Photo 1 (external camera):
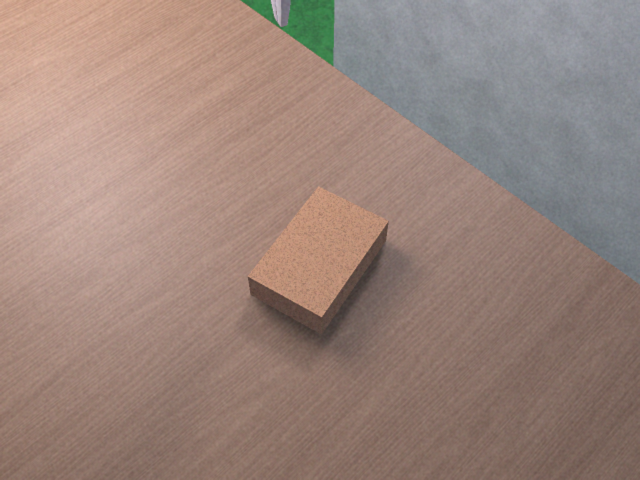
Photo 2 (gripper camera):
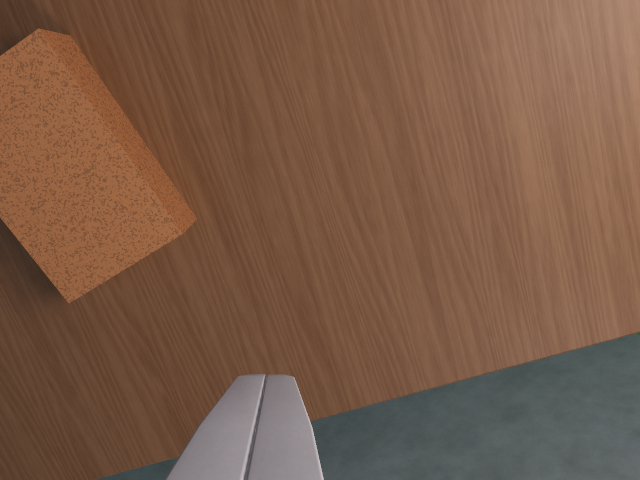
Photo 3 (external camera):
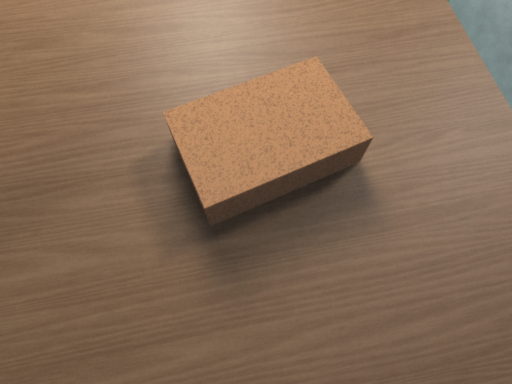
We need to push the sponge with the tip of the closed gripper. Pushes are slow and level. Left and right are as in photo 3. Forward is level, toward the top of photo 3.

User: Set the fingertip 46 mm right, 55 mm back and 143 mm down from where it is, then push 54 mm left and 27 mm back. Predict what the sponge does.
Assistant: It slides along with almost no turn.
